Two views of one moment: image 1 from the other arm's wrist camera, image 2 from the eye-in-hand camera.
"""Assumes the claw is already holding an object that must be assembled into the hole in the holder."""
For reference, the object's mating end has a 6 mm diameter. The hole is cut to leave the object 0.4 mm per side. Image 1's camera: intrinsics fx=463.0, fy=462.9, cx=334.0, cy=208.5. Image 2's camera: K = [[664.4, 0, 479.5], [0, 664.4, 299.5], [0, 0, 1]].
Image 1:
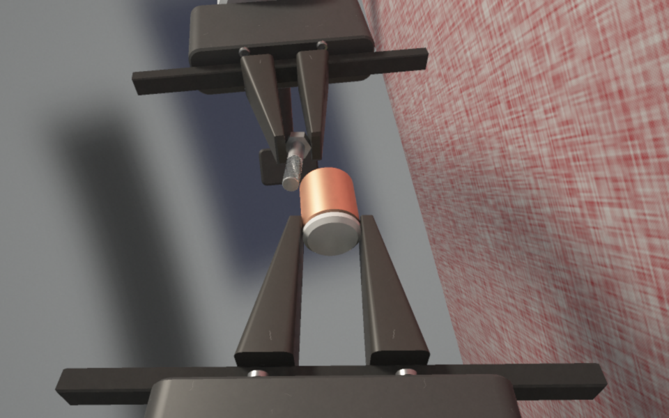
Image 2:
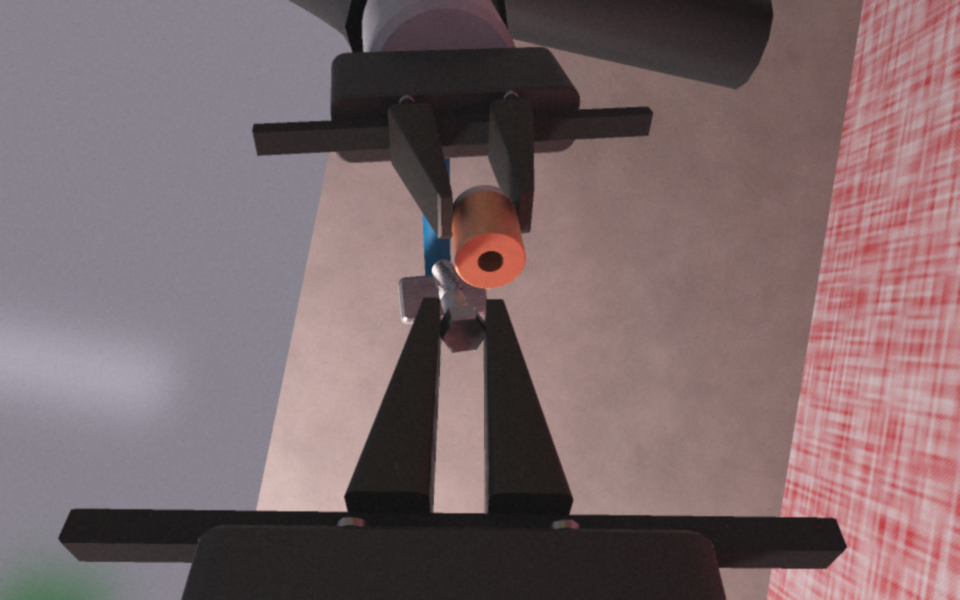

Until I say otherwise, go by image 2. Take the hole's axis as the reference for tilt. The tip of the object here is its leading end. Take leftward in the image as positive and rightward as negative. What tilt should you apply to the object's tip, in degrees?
-8°
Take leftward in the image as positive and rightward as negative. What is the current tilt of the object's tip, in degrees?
8°
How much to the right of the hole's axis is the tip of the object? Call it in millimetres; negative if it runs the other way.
-12.3
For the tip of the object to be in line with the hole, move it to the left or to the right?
Right
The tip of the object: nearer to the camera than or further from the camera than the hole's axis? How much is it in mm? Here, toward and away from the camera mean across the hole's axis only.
0.4 mm further
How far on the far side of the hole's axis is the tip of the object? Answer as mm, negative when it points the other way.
0.4
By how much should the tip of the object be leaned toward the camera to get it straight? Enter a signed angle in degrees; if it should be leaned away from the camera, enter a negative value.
9°
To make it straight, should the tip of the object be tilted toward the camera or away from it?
The tip should be tilted 9° toward the camera.
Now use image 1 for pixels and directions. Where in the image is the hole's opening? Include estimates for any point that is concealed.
(326, 187)
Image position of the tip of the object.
(290, 184)
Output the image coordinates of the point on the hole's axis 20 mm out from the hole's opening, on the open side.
(322, 151)
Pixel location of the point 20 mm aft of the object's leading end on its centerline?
(295, 156)
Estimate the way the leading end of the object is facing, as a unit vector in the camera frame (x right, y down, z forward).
[-0.02, 0.58, -0.81]
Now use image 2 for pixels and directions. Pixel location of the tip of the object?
(443, 269)
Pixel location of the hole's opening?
(490, 261)
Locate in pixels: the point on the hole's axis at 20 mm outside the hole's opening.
(498, 313)
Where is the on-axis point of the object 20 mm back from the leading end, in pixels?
(456, 309)
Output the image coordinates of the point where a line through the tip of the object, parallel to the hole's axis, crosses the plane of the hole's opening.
(443, 267)
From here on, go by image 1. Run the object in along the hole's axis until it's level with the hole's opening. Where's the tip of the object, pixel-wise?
(290, 186)
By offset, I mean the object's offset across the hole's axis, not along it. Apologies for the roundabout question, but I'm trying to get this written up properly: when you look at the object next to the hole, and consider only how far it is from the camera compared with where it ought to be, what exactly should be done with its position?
Move it farther from the camera
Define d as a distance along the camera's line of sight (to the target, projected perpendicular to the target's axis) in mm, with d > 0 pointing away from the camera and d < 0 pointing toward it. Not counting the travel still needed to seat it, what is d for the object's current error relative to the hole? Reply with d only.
-1.8
